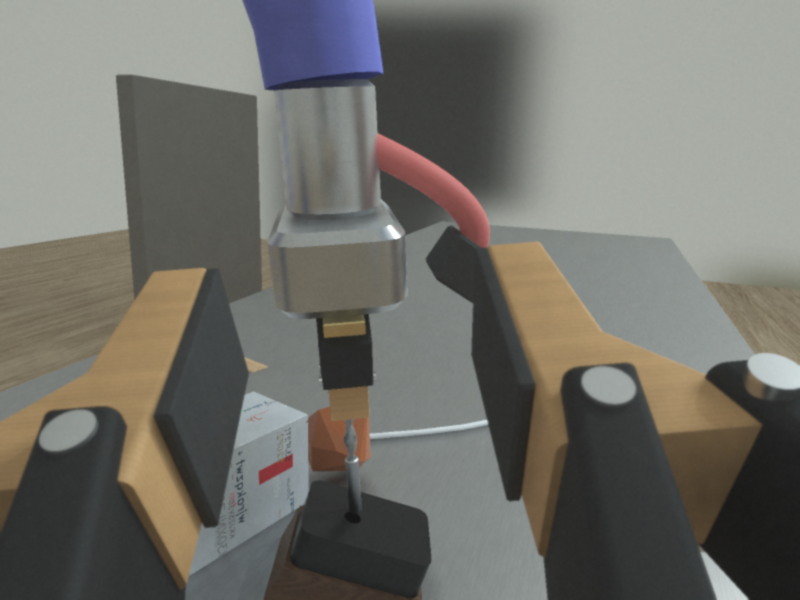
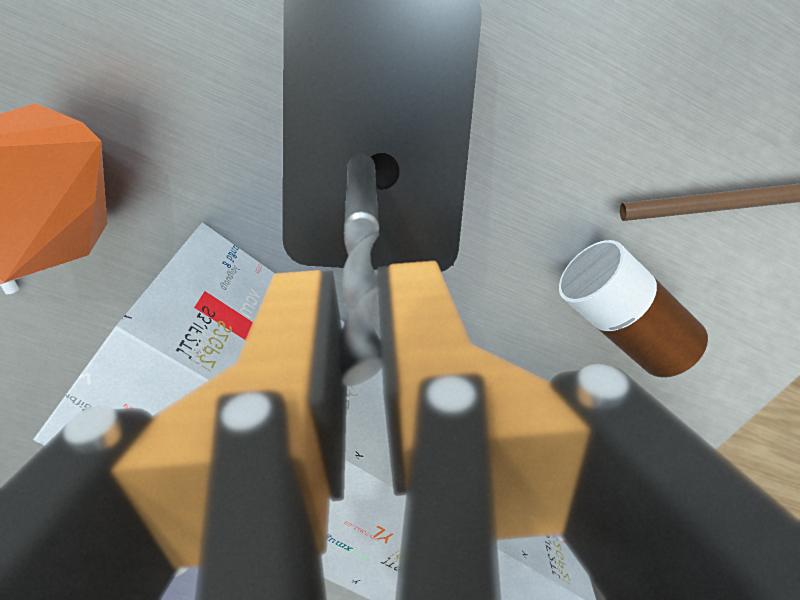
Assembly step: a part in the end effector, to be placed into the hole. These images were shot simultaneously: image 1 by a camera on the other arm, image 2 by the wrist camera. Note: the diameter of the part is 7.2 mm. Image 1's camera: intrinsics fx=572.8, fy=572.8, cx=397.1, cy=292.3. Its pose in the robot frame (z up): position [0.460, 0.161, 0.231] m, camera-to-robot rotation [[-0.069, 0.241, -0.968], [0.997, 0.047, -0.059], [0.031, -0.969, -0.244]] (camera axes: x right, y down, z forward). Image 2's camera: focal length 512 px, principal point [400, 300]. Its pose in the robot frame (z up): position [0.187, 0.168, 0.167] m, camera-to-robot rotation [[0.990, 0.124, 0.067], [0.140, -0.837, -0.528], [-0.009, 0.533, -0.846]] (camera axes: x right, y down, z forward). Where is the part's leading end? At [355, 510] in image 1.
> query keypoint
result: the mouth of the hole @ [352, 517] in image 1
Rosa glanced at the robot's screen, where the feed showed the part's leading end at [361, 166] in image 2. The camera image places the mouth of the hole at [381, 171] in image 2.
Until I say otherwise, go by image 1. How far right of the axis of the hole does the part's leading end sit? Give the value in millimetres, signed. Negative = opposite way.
0.2
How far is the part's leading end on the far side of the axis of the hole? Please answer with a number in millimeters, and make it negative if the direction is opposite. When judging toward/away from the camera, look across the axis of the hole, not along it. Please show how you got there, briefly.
Leading end at [355, 510], hole at [352, 517]
Gap along the axis ≈ 1.2 mm
Pushed straight in, it lands at [355, 512]
Its miss has a component of 6.0 px away from the camera
Scale that way ≈ 1.1 px/mm
Offset = 6.0 / 1.1 = 5.5 mm
Final answer: 5.5
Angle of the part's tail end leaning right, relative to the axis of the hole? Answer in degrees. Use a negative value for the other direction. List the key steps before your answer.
Leading end at [355, 510]
50 mm back along its center line: [349, 432]
If it were straight, that would be at [383, 433]
The difference has a component of 31.8 px left
At about 1.87 px/mm, that's 31.8 / 1.87 = 17.0 mm
Its tail end leans asin(17.0 / 50) = 20° that way, so its leading end points right
Final answer: -20
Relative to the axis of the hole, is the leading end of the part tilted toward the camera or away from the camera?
Away
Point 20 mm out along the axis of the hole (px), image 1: [363, 487]
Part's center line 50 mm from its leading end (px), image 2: [361, 271]
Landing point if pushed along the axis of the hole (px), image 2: [361, 166]
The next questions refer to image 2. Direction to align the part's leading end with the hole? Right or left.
Right
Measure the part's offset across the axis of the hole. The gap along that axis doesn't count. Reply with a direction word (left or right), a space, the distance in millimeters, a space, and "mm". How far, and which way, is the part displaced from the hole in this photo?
left 5.3 mm
